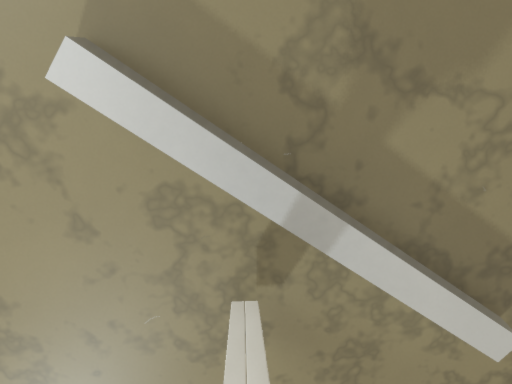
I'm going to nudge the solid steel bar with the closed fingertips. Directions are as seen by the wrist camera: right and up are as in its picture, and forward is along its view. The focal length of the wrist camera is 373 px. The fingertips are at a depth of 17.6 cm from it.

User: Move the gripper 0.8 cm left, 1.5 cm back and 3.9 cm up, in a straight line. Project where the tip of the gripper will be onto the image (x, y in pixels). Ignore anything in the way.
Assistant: (225, 241)

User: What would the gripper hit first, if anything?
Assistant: Nothing

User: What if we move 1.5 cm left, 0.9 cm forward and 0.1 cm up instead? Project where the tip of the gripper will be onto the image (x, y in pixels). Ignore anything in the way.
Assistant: (215, 312)

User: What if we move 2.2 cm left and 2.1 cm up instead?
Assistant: (198, 277)
